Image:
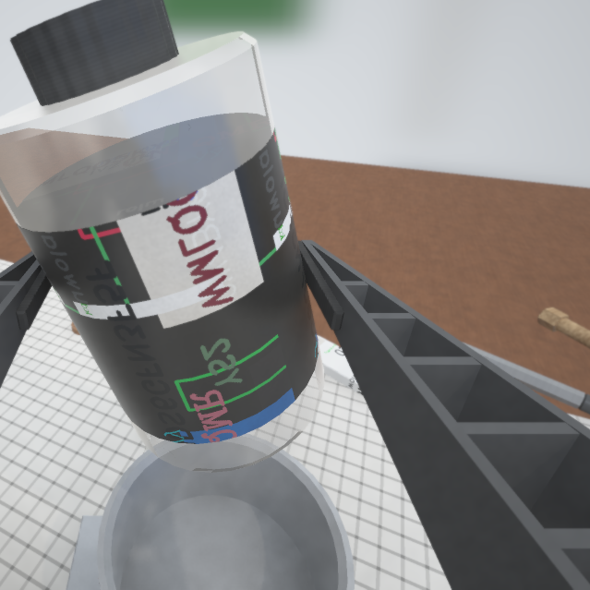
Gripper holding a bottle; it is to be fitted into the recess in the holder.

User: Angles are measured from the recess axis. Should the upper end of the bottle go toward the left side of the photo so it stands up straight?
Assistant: No
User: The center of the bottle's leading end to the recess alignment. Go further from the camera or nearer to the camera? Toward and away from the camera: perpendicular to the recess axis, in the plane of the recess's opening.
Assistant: nearer
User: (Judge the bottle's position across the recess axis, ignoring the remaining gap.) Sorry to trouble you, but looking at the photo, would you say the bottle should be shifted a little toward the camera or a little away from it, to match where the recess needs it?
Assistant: toward
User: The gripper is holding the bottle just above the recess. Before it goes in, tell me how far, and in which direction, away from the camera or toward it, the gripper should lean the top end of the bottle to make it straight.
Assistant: 5 degrees, away from the camera
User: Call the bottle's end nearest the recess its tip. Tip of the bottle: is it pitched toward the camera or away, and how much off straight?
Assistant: Away, 5°
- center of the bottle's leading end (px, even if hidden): (224, 382)
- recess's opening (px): (222, 531)
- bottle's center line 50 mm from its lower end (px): (172, 245)
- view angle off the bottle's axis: 44 degrees
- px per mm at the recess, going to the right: 3.4
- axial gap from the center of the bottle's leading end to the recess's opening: 37.4 mm
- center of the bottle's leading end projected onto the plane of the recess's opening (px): (218, 462)
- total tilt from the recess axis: 18 degrees
